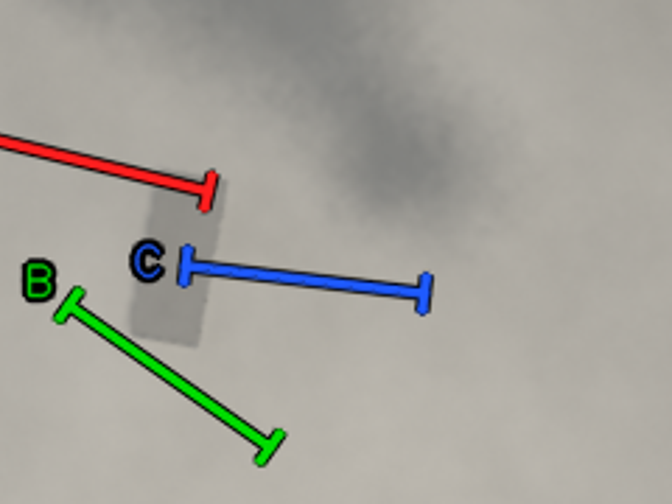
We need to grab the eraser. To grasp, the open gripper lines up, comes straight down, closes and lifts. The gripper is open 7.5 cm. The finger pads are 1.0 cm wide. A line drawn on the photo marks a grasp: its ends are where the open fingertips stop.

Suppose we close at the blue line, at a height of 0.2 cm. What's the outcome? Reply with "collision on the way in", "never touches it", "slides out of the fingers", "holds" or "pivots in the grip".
collision on the way in
